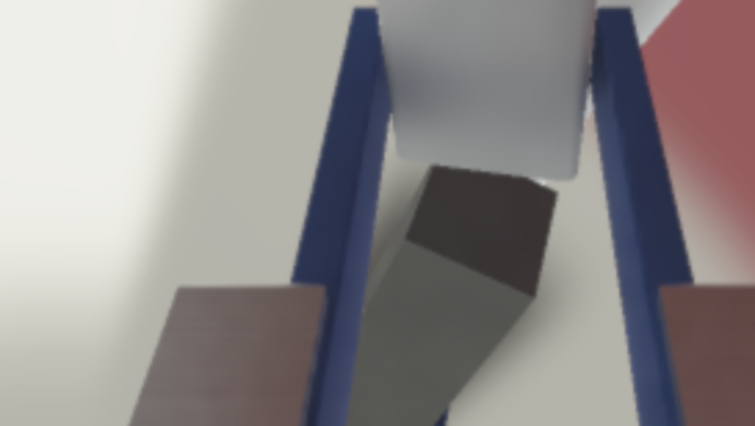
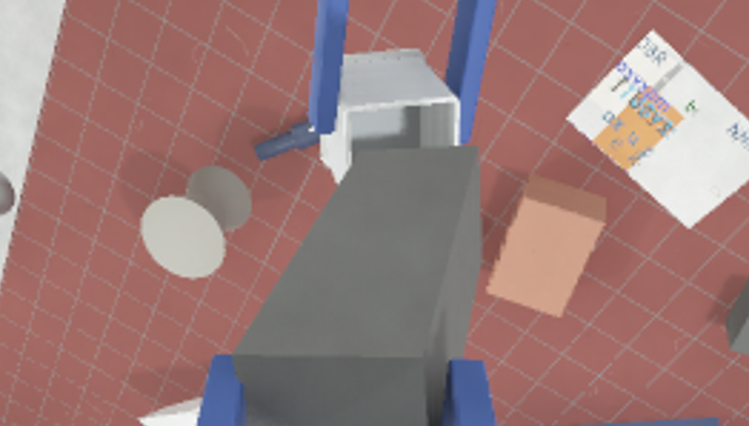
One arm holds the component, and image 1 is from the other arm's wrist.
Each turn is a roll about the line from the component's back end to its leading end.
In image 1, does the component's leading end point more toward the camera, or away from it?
Toward
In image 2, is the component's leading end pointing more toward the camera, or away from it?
Away
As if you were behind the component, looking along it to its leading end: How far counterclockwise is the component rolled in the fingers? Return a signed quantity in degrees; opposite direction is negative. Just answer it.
7.4
